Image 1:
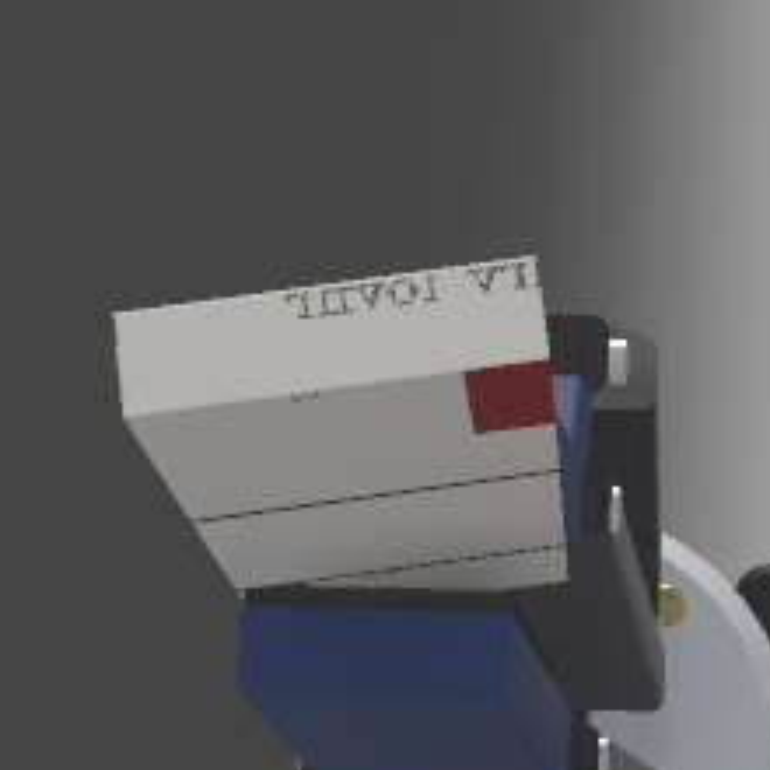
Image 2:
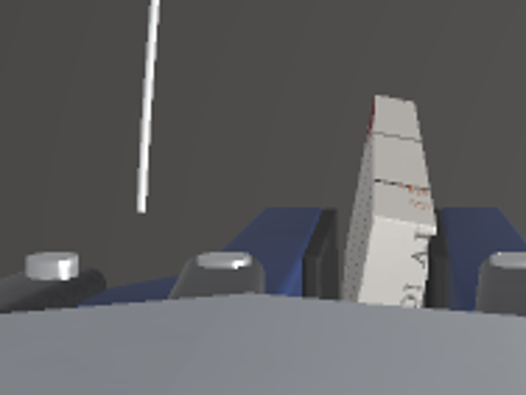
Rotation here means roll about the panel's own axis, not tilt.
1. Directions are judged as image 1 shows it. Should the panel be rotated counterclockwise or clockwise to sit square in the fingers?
clockwise

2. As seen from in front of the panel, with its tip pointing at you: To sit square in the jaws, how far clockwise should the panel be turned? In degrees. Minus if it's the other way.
11

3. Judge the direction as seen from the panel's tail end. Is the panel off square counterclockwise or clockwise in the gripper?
clockwise

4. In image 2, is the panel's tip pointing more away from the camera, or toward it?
away

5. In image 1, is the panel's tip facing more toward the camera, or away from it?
toward

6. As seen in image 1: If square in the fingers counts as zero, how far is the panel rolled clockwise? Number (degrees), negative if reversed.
-11
